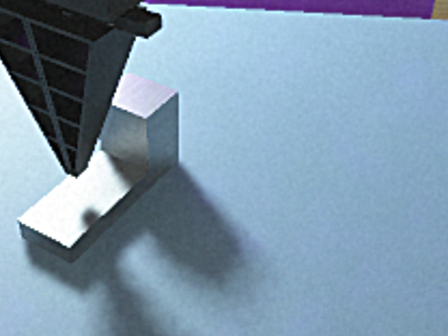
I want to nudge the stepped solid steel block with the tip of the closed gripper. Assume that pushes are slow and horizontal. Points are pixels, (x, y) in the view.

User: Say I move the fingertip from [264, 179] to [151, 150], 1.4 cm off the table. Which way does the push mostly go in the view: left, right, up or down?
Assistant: left

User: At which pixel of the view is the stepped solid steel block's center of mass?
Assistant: [121, 155]

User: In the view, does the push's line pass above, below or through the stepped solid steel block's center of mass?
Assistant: Above it

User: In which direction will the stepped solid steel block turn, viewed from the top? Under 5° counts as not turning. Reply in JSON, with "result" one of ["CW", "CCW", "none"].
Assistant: {"result": "CCW"}
